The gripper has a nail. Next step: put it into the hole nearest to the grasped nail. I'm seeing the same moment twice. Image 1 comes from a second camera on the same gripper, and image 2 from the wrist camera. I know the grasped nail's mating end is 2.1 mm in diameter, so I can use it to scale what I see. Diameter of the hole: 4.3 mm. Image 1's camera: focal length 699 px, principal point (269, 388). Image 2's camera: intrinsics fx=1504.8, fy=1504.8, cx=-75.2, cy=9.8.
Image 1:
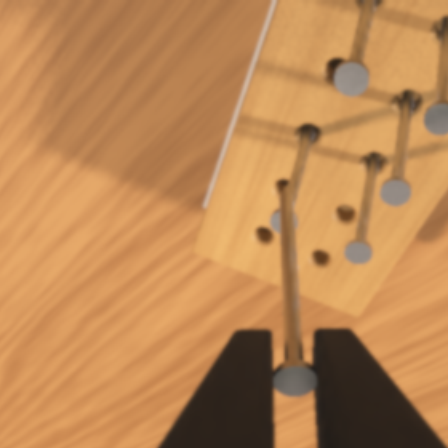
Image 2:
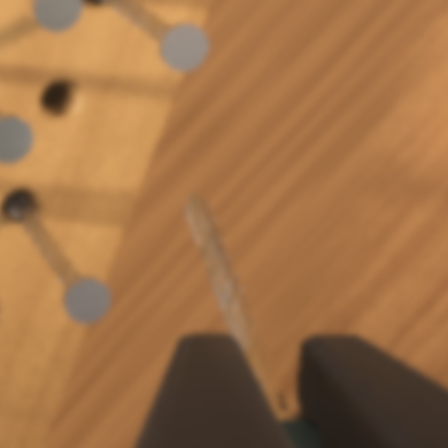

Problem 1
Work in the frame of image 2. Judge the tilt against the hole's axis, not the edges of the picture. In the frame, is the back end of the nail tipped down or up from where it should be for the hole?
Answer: down
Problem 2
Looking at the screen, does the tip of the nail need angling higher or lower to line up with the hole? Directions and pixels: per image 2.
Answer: Lower
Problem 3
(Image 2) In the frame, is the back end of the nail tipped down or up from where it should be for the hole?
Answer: down
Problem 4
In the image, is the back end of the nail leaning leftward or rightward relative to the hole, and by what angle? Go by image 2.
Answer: Leftward, 11°
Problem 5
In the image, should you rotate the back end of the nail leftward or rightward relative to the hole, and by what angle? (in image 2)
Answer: Rightward, 11°
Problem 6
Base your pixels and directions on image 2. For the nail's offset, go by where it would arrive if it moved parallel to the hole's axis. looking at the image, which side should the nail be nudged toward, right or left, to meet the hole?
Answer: left
